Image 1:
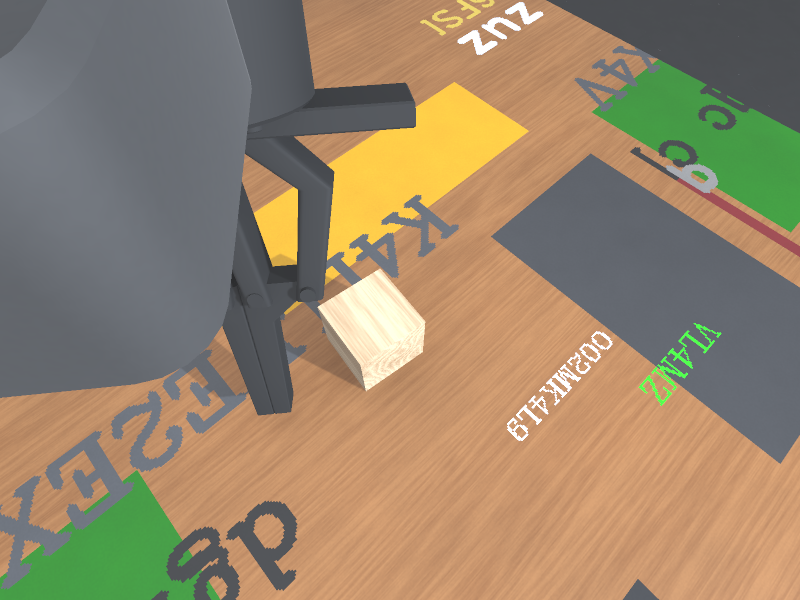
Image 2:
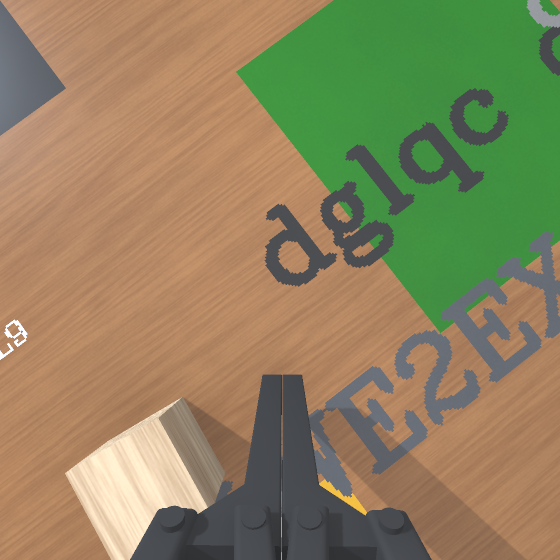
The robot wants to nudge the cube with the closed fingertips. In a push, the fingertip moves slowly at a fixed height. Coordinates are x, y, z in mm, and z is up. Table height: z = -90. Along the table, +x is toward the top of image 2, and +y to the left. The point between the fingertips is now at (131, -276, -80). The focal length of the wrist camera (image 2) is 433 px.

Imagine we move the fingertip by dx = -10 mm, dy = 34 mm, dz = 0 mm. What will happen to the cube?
It slides, and turns counterclockwise by about 15° (seen from above).
